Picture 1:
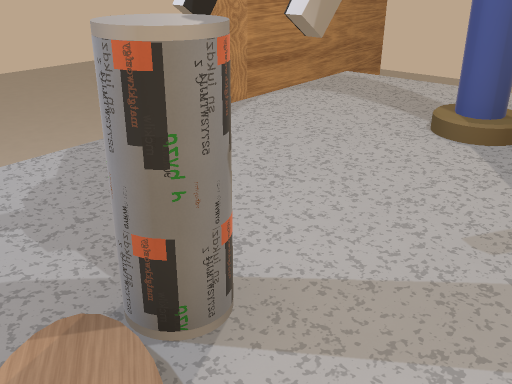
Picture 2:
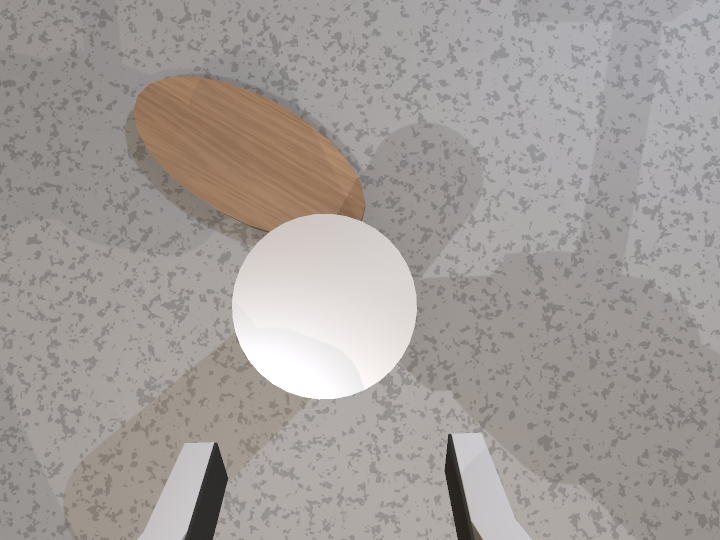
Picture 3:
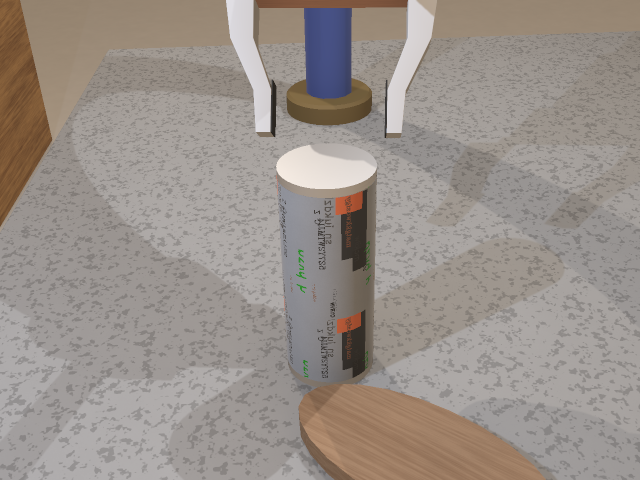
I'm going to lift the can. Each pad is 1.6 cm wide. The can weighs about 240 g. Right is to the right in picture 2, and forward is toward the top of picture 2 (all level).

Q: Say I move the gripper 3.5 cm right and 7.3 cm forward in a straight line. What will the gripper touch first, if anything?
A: The can
